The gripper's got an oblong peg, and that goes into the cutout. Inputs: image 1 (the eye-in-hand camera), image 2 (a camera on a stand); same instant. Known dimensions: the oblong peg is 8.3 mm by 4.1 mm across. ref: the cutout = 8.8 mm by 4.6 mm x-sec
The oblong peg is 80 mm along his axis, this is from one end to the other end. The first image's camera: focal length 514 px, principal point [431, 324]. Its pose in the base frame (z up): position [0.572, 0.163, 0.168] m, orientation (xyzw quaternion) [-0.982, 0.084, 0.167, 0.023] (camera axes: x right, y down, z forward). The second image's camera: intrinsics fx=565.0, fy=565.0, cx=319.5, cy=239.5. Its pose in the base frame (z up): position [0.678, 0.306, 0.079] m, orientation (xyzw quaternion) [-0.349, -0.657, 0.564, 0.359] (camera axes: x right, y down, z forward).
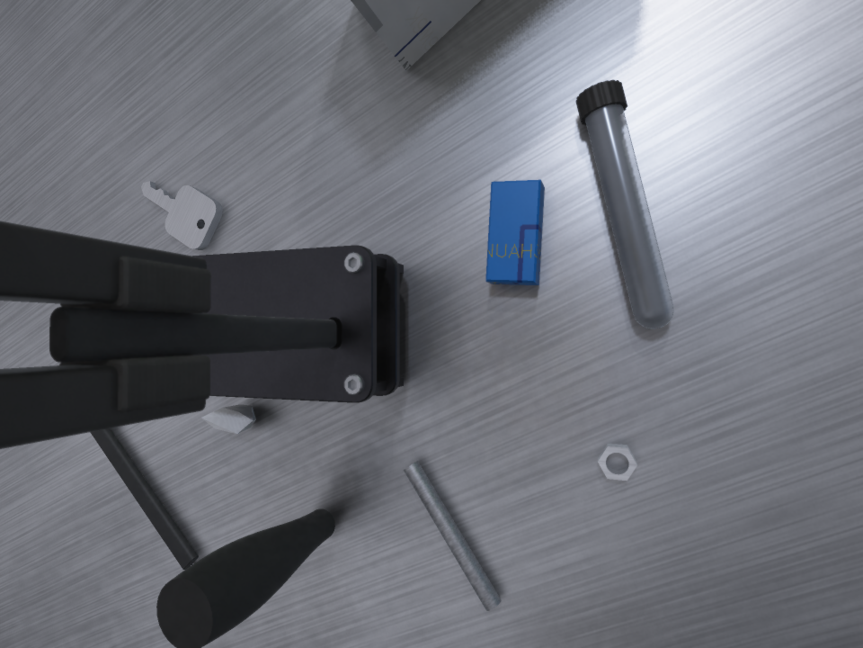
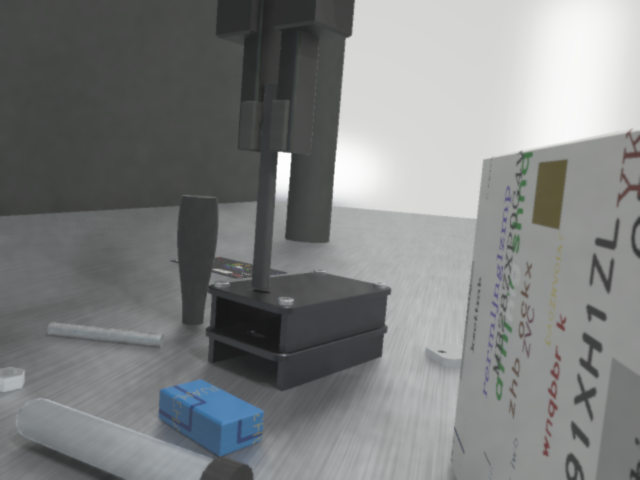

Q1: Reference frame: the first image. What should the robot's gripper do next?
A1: It's lined up and straight, so slide it straight in.
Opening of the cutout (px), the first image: [333, 333]
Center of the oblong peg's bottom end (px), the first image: [331, 333]
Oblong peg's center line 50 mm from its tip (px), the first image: [205, 334]
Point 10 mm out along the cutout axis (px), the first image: [315, 333]
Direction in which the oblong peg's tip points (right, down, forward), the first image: [0.33, 0.02, 0.94]
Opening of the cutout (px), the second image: [260, 291]
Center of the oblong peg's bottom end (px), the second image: [260, 287]
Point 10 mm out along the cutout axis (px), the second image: [261, 266]
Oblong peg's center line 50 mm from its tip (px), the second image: [268, 162]
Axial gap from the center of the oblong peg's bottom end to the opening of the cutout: 1.6 mm
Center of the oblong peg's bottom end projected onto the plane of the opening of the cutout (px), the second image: [259, 291]
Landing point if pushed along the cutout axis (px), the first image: [333, 333]
